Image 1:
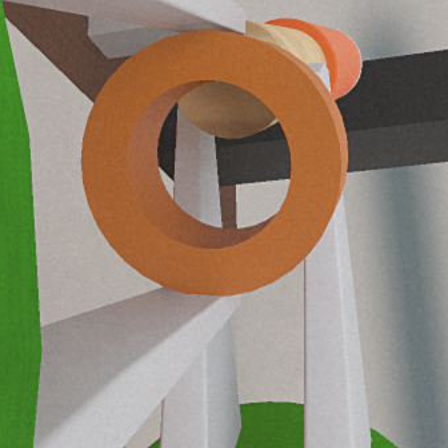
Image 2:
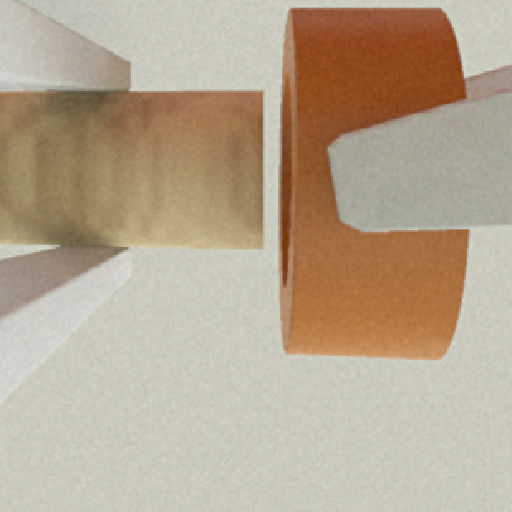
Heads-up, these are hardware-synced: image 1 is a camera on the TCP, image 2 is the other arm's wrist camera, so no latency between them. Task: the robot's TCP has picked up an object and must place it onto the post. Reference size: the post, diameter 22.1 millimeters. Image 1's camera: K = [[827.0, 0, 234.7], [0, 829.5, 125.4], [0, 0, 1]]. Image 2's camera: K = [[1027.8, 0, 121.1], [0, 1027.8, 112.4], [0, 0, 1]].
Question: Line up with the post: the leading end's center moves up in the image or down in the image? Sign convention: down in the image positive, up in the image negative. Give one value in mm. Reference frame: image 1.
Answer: -13.6
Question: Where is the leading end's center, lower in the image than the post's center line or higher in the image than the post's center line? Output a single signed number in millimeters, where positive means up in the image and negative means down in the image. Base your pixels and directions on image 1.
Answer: -13.6
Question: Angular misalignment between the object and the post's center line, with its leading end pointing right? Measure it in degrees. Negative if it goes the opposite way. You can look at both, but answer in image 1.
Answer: -0.9
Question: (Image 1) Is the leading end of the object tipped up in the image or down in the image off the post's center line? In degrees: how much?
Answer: Down, 1.6°
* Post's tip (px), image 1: (230, 78)
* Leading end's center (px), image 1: (229, 154)
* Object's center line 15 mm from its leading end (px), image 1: (211, 163)
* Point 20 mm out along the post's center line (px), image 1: (204, 82)
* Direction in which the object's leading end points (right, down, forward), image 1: [0.19, -0.06, 0.98]
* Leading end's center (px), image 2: (285, 178)
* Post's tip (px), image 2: (264, 169)
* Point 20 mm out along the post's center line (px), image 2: (411, 170)
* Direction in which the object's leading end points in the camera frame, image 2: [-0.99, -0.02, 0.11]
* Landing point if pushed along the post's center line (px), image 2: (264, 178)
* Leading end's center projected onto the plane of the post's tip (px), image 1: (232, 152)
